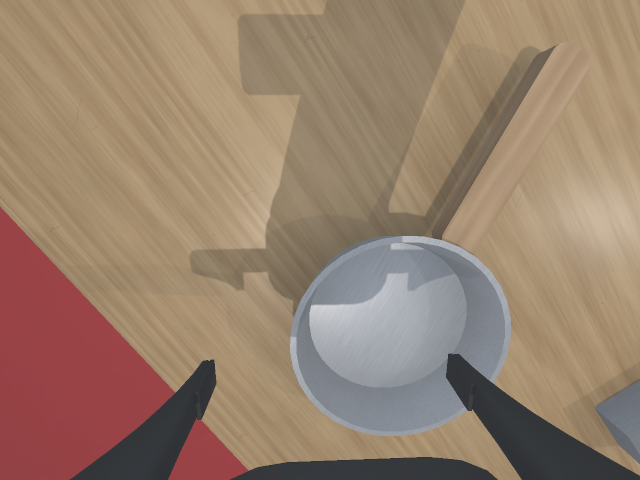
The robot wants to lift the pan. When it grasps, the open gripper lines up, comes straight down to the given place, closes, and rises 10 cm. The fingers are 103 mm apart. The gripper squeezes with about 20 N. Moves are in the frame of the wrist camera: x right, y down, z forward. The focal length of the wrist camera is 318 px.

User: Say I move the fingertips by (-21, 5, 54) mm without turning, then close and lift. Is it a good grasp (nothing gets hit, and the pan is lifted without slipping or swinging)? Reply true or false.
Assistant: false

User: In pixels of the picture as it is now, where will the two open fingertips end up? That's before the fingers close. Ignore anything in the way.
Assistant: (210, 342) and (378, 338)

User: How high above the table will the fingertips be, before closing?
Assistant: 20 mm

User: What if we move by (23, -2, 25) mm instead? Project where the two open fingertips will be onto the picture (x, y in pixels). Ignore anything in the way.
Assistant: (275, 348) and (470, 343)

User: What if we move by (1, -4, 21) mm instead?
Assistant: (231, 346) and (432, 341)

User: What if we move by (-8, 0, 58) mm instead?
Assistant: (233, 332) and (397, 328)

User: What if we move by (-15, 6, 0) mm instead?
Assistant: (181, 385) and (413, 379)

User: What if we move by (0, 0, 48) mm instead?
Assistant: (242, 337) and (414, 333)

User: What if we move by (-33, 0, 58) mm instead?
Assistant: (193, 332) and (357, 328)

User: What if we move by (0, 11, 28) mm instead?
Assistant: (233, 369) and (426, 364)
